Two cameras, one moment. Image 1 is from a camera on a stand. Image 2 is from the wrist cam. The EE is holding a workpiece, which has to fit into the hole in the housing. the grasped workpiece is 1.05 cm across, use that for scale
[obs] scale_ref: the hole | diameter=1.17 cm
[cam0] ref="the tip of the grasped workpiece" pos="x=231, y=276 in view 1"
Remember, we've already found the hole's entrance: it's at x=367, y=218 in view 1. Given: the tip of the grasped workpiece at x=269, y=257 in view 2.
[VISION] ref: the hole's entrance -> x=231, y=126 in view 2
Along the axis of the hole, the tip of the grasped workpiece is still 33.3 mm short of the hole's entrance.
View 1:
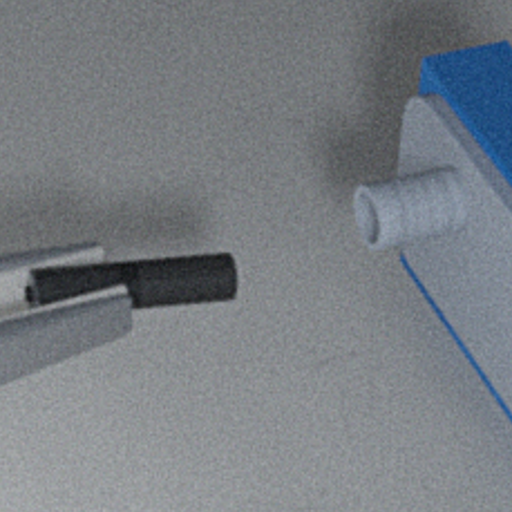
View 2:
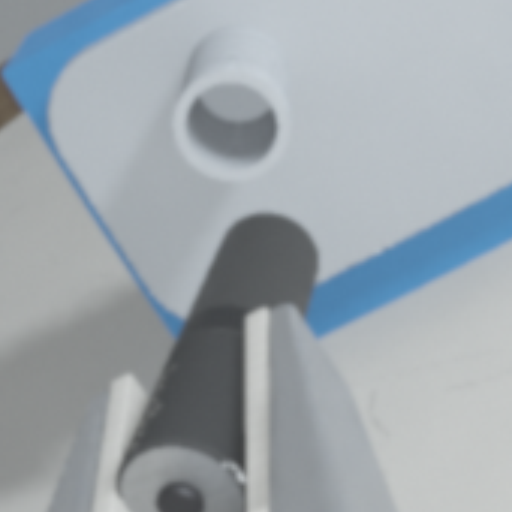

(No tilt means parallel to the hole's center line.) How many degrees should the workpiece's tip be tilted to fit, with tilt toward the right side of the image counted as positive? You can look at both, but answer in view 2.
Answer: -8°
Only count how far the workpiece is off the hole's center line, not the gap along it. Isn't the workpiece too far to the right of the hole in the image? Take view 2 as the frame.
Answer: Yes
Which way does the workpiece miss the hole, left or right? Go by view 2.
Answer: right
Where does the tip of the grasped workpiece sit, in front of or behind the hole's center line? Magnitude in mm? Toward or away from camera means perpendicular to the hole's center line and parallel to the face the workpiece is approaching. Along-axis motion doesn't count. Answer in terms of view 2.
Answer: behind, 2.0 mm
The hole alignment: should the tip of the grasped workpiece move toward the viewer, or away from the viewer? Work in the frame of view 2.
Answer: toward
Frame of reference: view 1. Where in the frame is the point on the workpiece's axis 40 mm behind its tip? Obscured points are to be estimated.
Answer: x=50, y=292
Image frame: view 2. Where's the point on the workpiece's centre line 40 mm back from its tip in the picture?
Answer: x=192, y=470
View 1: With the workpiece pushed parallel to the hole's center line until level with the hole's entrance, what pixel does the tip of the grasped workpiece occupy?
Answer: x=372, y=244
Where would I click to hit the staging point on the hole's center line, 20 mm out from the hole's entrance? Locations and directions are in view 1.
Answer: x=283, y=236
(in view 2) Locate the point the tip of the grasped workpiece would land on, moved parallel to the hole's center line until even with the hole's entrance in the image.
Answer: x=274, y=145
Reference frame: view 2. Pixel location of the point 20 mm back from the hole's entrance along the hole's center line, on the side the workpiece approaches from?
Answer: x=223, y=186
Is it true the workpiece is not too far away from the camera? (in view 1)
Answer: No
